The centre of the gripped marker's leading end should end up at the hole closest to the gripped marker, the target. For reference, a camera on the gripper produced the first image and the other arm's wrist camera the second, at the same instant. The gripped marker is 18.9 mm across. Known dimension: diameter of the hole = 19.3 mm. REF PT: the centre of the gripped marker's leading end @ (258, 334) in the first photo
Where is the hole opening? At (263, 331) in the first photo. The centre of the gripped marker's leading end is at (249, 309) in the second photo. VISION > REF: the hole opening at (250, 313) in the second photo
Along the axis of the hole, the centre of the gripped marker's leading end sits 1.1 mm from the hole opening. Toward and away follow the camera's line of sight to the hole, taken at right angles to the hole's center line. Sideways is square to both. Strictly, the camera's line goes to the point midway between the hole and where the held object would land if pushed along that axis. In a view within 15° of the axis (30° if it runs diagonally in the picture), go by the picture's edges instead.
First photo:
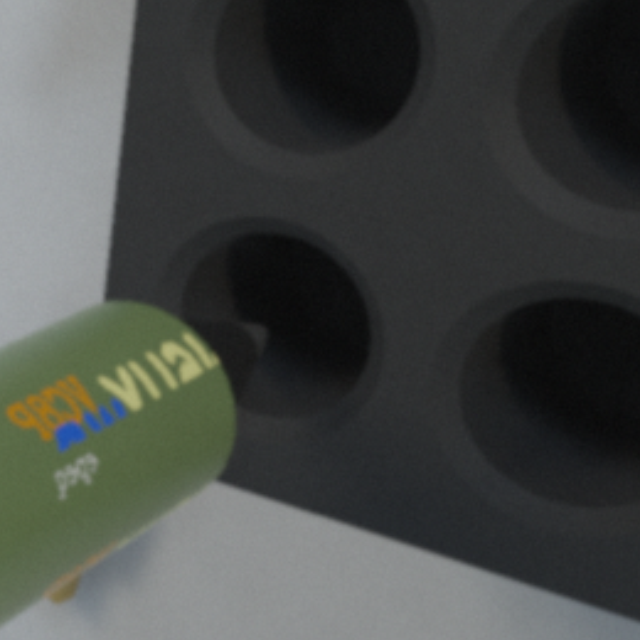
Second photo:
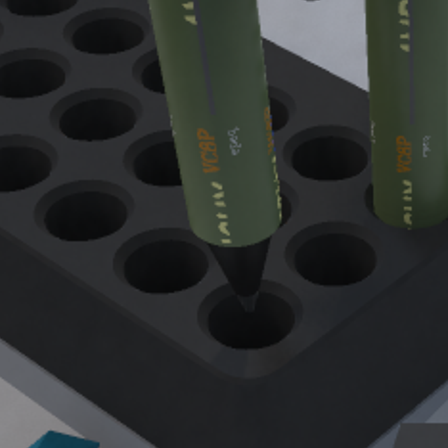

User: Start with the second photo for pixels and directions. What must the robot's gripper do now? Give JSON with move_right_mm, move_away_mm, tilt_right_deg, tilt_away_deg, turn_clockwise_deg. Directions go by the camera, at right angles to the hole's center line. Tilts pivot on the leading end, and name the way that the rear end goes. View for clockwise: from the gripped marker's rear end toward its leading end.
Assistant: {"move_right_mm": 0.0, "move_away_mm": 0.0, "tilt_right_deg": 0, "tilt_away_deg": 0, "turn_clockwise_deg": 0}

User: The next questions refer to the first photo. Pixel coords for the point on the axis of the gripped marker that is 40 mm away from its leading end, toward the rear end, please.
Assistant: (40, 455)

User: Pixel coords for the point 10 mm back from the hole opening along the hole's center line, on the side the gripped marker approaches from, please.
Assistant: (216, 357)

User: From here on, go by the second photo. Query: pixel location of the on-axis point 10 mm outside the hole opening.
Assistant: (245, 278)

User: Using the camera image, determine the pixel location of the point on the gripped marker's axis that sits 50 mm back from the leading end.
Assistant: (219, 110)

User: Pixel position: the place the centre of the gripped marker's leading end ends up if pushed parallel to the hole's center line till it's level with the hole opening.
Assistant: (250, 313)

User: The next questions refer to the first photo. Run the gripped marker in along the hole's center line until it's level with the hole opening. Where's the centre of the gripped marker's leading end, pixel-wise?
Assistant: (262, 331)
